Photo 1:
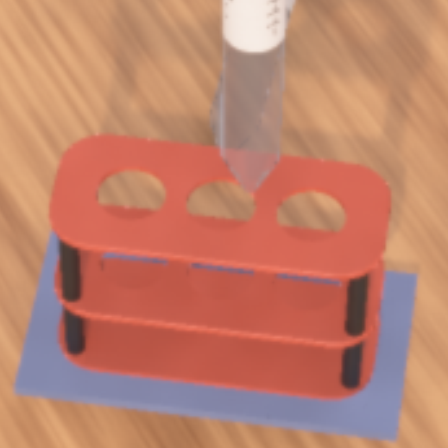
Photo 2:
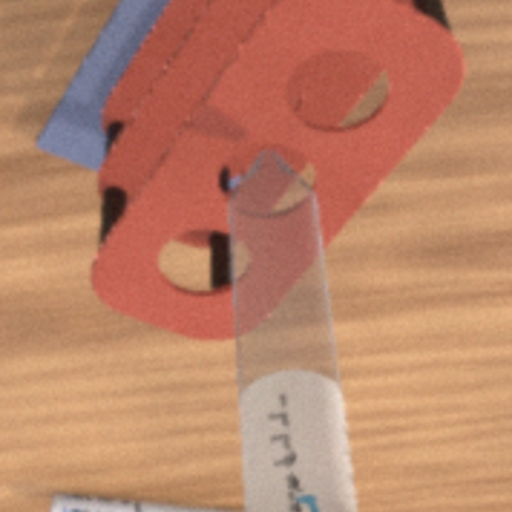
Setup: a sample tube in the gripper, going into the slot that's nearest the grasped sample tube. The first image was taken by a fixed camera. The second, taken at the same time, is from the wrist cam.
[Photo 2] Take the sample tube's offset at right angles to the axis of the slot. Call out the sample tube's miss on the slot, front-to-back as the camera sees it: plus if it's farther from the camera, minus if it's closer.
-7.5 mm
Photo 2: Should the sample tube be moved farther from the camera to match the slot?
Yes
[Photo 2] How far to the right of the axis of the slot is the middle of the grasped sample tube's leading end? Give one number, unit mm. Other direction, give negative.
0.6
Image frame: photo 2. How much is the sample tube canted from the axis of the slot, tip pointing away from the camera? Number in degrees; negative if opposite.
0
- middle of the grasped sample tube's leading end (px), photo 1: (250, 187)
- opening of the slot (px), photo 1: (221, 203)
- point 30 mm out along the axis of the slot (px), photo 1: (222, 118)
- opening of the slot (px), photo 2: (266, 182)
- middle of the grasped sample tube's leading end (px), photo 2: (268, 157)
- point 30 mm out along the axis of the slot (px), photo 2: (277, 305)
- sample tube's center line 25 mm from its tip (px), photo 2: (277, 259)
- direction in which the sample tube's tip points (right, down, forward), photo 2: [-0.10, -0.78, 0.62]
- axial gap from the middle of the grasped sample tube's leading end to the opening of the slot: 2.7 mm
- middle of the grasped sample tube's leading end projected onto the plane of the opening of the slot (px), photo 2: (267, 147)
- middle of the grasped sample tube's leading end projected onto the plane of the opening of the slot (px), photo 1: (250, 194)
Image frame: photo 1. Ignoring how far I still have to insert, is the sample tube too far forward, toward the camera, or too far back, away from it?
It's too far back.
